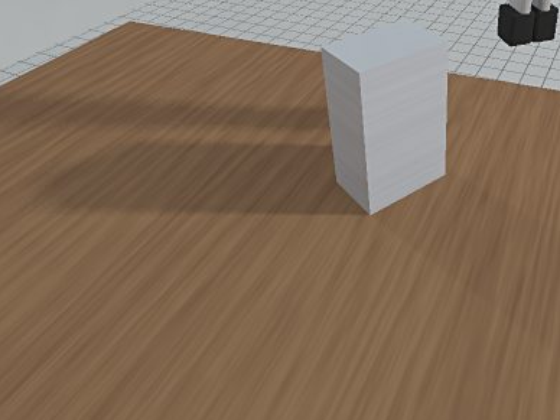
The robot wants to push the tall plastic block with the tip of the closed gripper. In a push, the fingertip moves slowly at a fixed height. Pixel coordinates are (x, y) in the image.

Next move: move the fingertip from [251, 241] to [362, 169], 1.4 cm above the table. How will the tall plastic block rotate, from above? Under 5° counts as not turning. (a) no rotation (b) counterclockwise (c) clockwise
a
